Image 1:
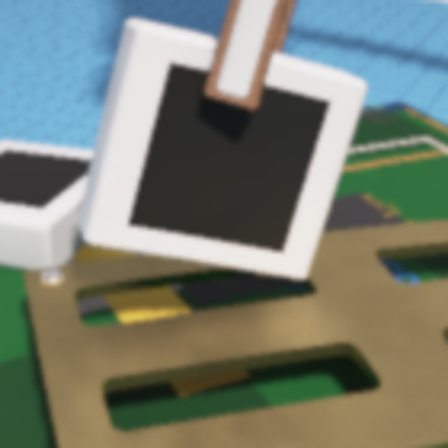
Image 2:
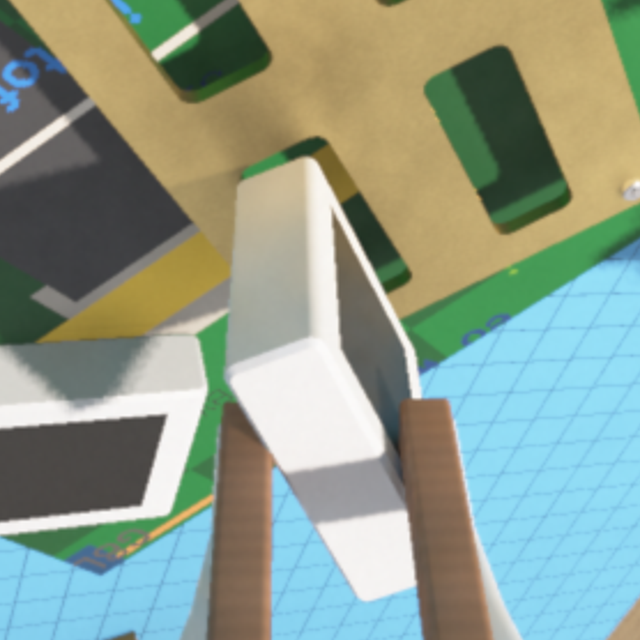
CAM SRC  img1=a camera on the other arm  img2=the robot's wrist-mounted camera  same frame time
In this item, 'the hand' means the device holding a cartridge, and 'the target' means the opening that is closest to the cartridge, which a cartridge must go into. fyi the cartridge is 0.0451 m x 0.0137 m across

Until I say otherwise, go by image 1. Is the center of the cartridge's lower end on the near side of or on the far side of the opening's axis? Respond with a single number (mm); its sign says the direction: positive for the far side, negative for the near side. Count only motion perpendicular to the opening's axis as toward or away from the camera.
3
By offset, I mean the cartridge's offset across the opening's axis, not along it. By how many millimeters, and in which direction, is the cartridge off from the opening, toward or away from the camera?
3 mm away from the camera
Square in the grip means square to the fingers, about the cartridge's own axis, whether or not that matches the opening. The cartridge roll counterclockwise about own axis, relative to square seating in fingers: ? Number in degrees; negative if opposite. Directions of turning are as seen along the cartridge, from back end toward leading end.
23
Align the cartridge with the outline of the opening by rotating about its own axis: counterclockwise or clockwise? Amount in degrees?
counterclockwise, 1°
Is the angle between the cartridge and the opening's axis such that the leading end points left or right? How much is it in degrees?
left, 16°
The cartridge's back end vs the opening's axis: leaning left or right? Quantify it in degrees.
right, 16°
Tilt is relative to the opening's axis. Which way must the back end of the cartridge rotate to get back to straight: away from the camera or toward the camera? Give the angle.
Toward the camera, 10°
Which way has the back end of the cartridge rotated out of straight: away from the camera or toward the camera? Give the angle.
Away from the camera, 10°
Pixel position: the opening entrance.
[195, 290]
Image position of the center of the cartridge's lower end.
[192, 251]
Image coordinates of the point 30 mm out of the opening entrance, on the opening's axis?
[193, 148]
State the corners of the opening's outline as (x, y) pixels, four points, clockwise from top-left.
[71, 288], [295, 258], [320, 294], [83, 328]
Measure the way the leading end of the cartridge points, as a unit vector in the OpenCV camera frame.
[-0.27, 0.84, 0.46]
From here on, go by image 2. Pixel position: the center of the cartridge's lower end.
[328, 271]
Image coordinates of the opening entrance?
[332, 230]
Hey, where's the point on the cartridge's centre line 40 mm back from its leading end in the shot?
[340, 474]
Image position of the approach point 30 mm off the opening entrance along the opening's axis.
[385, 389]
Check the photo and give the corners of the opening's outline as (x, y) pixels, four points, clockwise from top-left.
[234, 173], [321, 130], [416, 279], [341, 316]
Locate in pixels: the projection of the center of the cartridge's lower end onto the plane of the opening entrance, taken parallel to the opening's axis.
[317, 237]
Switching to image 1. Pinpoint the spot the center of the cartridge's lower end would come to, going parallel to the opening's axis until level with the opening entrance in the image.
[192, 283]
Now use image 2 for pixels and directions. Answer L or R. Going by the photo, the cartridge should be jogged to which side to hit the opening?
R
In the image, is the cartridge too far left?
Yes
